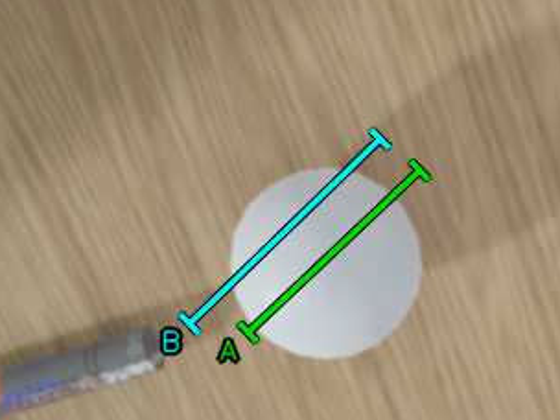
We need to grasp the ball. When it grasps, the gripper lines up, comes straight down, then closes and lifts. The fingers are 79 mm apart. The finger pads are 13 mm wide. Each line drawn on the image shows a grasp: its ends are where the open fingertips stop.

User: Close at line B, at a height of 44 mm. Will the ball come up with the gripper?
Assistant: No
